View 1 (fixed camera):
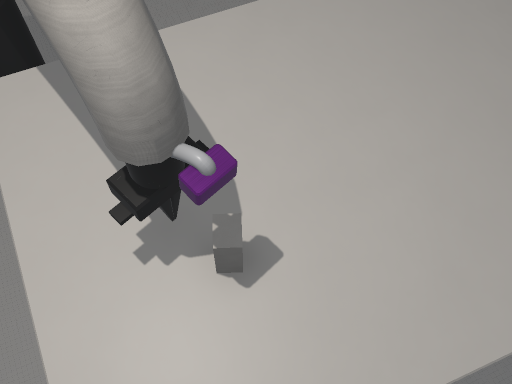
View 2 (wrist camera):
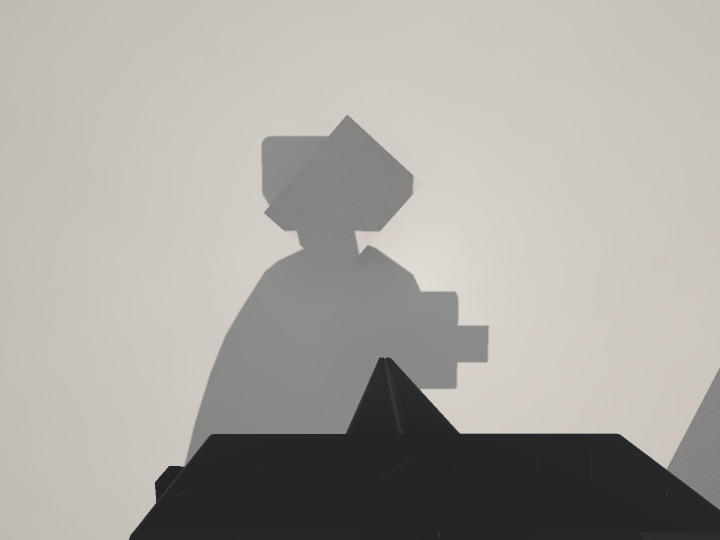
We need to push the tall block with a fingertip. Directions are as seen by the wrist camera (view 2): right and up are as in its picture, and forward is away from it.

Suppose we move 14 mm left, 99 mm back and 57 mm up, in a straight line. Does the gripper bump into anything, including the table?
No
